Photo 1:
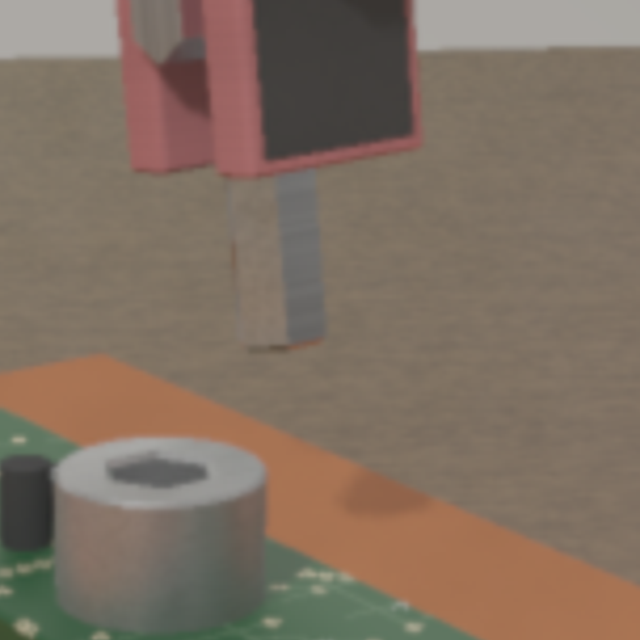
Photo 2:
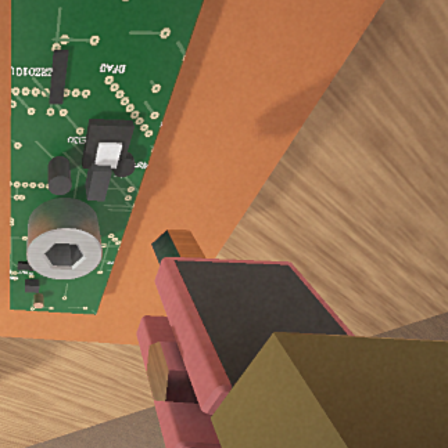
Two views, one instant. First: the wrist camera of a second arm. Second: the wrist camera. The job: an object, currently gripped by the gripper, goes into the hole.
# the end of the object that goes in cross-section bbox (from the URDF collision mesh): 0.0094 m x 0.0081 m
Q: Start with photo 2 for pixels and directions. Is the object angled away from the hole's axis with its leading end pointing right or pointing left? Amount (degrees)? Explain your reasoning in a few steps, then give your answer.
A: Leading end at [172, 243]
10 mm back along its center line: [186, 273]
If it were straight, that would be at [184, 278]
The difference has a component of 2.2 px right
At about 5.52 px/mm, that's 2.2 / 5.52 = 0.4 mm
Its tail end leans asin(0.4 / 10) = 2° that way, so its leading end points left
Answer: Left, 2°
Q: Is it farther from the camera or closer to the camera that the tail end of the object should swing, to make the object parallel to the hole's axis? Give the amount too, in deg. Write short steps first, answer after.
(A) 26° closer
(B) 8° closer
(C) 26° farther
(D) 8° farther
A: Leading end at [172, 243]
10 mm back along its center line: [186, 273]
If it were straight, that would be at [184, 278]
The difference has a component of 4.4 px closer to the camera
At about 3.08 px/mm, that's 4.4 / 3.08 = 1.4 mm
Its tail end leans asin(1.4 / 10) = 8° that way, so its leading end points farther from the camera
Answer: D
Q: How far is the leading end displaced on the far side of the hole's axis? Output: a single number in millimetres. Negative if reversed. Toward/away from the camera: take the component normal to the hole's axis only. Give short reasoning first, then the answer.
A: Photo 2: leading end at [172, 243], hole at [64, 257]
Photo 1: leading end at [283, 344], hole at [160, 468]
Let g be the gap along the axis, d the offset away from photo 2's camera, and s the offset to the right in photo 2
s ≈ 24.8 mm
In photo 2 it looks -1.9 mm out along the axis: 0.74 g + 0.66 d - 0.13 s = -1.9
In photo 1 it looks 12.0 mm out along the axis: 0.95 g - 0.19 d + 0.25 s = 12.0
Solving: g = 5.3 mm, d = -4.0 mm
Answer: -4.0
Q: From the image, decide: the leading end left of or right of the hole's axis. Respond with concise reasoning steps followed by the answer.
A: Leading end at [172, 243], hole at [64, 257]
Gap along the axis ≈ 5.2 mm
Pushed straight in, it lands at [166, 227]
Its miss has a component of 105.7 px right
Scale that way ≈ 4.26 px/mm
Offset = 105.7 / 4.26 = 24.8 mm
Answer: Right
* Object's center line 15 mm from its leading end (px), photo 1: [270, 188]
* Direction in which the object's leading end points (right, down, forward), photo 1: [0.11, 0.95, 0.30]
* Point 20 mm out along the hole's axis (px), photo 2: [67, 323]
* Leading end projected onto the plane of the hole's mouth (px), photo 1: [282, 395]
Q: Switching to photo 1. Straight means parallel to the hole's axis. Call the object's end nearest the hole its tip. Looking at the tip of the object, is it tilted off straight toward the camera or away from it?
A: Toward
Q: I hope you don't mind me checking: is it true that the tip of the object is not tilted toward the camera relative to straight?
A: No
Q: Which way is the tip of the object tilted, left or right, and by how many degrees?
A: Right, 5 degrees
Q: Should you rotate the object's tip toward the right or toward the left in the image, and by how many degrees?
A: Toward the left, 5°
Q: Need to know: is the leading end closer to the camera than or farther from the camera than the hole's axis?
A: Farther
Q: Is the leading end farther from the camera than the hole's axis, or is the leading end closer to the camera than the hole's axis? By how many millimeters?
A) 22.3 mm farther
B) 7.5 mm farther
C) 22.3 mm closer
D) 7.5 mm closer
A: A
